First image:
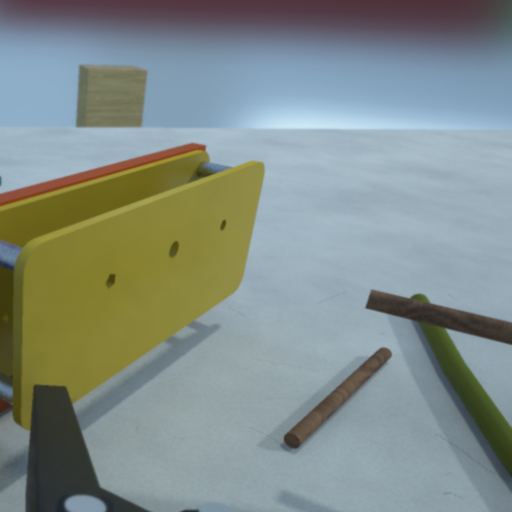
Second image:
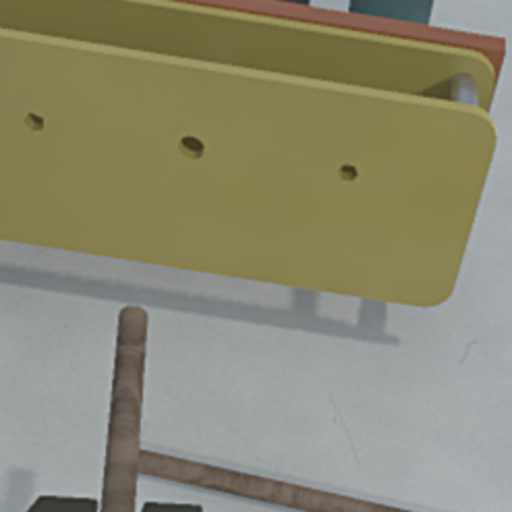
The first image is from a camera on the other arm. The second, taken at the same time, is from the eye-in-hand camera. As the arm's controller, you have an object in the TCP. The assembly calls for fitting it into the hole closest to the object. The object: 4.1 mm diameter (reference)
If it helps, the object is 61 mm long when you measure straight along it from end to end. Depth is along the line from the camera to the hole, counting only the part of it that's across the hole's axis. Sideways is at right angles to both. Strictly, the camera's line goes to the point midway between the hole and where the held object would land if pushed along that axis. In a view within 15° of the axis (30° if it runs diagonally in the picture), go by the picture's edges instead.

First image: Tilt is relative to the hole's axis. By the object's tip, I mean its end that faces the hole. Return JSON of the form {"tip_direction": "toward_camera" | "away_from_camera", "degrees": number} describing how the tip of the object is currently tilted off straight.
{"tip_direction": "toward_camera", "degrees": 9}

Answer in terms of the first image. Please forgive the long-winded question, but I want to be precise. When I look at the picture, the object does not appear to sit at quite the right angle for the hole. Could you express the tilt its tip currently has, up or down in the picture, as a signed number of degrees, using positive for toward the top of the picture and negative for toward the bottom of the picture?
-3°

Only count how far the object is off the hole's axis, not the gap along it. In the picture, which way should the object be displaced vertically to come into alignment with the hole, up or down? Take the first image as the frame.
Down

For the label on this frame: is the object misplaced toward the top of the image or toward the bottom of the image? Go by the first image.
Top
